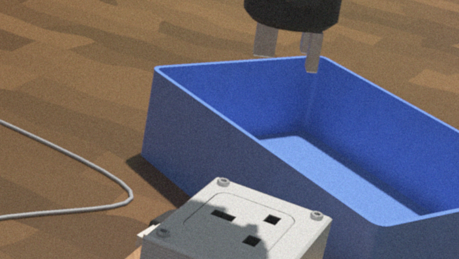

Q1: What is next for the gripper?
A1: Swing the grasped part's upper end 3° right, pivoting on its tip. Turn it 25° clockwise, as seen from its upper end. Shift the grasped part 3 mm left and 11 mm toward the camera. Then guide it straight in.
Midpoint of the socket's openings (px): [240, 221]
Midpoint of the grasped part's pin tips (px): [282, 57]
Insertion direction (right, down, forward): [-0.16, 0.90, 0.41]
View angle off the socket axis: 62°
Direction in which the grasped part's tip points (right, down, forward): [-0.12, 0.90, 0.41]
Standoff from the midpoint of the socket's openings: 66 mm
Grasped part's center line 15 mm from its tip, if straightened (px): [291, 20]
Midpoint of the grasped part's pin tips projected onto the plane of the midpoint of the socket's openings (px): [250, 211]
